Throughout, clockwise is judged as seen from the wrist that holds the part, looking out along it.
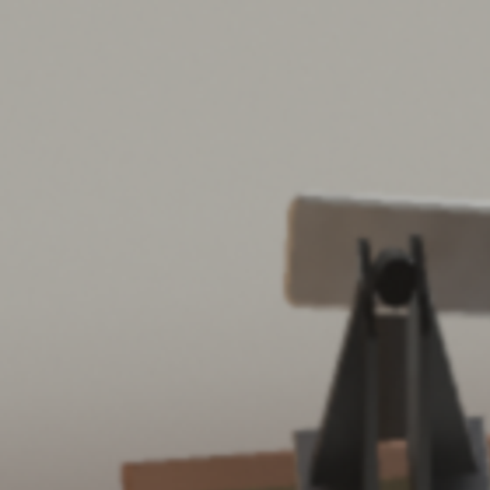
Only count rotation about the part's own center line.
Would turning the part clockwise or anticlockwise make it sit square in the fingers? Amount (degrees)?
17.4 deg clockwise
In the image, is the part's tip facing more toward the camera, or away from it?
toward
